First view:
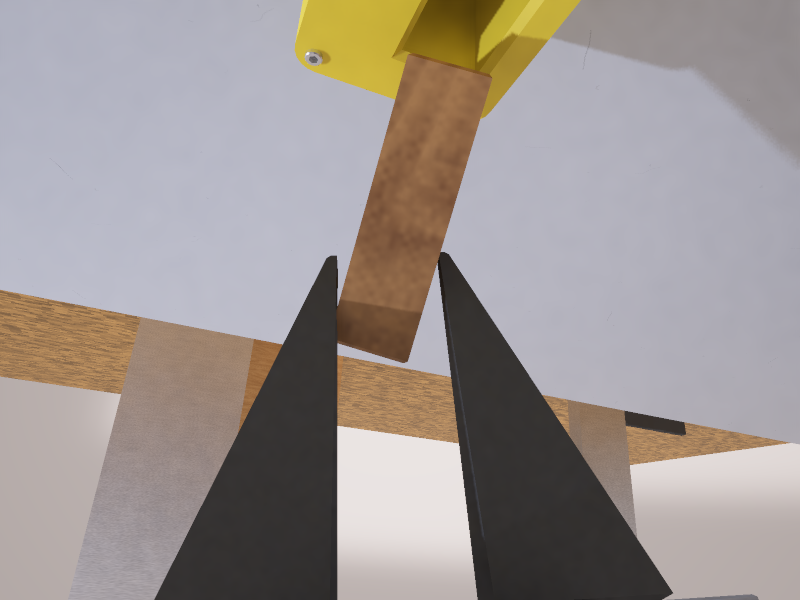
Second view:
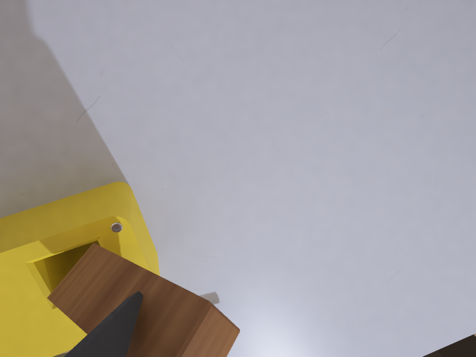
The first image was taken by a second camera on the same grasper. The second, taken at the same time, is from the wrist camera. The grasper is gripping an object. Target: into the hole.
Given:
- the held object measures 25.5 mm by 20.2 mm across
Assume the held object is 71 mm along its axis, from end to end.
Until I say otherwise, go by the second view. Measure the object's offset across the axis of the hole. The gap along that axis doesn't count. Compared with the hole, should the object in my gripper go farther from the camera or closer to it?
It should go farther from the camera.
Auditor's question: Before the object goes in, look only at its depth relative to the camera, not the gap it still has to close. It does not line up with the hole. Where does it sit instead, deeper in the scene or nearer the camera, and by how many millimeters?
Nearer the camera, 4 mm
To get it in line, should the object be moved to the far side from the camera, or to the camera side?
To the far side from the camera, 4 mm.
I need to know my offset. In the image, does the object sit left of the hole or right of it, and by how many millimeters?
Right of it, 5 mm
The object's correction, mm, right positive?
-5 mm
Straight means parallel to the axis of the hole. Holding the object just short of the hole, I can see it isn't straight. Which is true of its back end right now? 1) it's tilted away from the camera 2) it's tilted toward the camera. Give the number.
2
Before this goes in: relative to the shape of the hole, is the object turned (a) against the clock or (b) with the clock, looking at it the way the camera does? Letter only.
a
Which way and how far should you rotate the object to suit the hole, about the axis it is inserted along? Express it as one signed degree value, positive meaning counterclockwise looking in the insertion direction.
-21°
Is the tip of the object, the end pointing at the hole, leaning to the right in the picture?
No
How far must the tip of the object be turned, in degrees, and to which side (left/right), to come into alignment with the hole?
28 degrees, right
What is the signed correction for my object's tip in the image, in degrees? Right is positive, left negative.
28°
